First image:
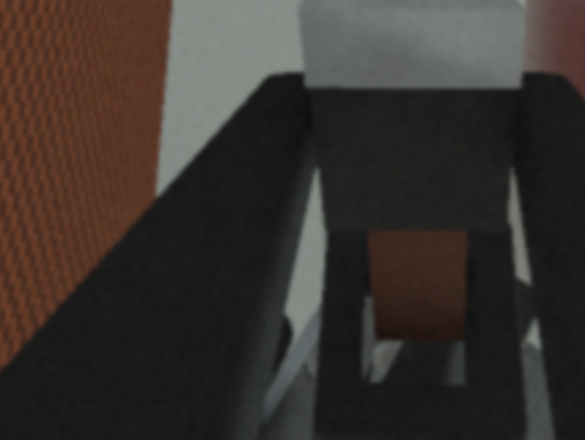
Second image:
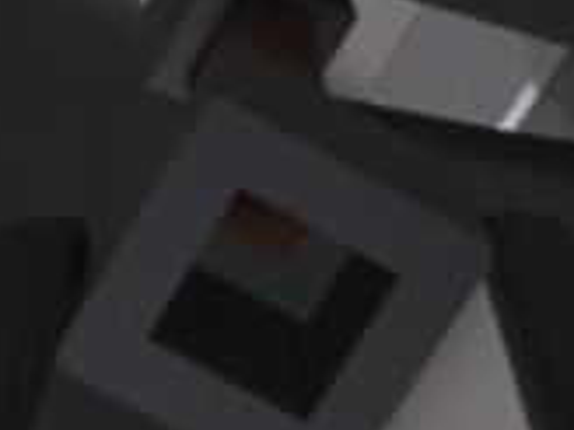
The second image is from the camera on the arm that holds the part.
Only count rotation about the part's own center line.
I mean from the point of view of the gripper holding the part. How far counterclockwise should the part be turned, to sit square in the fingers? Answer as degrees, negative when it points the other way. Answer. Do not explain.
30.9
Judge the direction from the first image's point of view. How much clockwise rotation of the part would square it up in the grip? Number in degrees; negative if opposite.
30.9
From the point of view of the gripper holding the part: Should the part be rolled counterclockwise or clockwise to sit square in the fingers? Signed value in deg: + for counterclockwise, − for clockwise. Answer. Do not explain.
30.9
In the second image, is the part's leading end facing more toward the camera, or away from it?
away
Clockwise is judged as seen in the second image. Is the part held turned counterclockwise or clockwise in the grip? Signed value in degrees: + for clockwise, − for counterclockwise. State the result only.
30.9
